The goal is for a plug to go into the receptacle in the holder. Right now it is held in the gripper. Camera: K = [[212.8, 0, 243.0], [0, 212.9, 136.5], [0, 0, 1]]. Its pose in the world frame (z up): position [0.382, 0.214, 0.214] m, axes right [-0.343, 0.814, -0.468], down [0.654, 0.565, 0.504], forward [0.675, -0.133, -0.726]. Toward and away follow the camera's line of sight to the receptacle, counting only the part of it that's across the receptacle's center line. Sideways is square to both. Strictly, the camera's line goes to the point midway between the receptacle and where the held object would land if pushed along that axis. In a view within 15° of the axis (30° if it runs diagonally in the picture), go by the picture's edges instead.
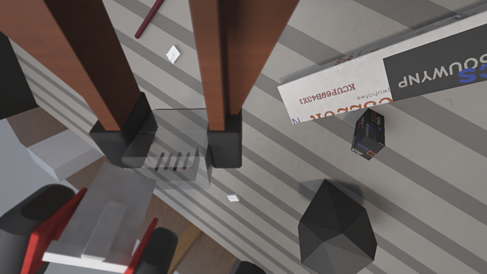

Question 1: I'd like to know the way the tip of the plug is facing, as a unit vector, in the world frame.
[0.03, -0.49, -0.87]
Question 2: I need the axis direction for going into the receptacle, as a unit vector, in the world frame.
[0.12, -0.45, -0.88]
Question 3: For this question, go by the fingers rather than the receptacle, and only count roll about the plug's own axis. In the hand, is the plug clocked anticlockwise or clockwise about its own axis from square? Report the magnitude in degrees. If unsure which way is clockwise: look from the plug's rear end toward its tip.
Clockwise, 8°
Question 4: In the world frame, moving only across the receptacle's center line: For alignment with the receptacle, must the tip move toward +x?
No
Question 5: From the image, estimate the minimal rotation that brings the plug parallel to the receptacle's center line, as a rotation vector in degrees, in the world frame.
[2, -5, 3]
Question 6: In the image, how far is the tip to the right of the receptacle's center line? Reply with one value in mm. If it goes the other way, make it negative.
-8.6
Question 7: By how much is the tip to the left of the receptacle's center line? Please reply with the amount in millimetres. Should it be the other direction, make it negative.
8.6
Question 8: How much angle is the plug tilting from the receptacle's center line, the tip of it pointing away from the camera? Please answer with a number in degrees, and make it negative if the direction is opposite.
-5
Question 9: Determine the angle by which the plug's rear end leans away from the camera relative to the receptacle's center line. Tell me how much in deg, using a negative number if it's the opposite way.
5
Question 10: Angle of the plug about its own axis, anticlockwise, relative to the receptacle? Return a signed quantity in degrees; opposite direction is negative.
-39
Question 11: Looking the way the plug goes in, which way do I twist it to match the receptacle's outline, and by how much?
Counterclockwise, 39°
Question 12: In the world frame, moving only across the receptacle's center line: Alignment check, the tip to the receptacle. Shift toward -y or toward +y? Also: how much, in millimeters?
+y, 8.1 mm
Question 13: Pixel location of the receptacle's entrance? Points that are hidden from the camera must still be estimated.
(168, 174)
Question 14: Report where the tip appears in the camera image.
(129, 175)
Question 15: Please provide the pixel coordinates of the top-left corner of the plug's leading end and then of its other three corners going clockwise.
(105, 161), (157, 179), (150, 188), (100, 171)
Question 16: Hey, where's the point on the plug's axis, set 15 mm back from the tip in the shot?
(102, 234)
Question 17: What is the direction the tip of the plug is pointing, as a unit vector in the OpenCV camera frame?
[0.00, -0.70, 0.72]
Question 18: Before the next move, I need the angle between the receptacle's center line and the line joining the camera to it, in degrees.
51°
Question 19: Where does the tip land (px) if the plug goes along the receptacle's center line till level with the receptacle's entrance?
(130, 173)
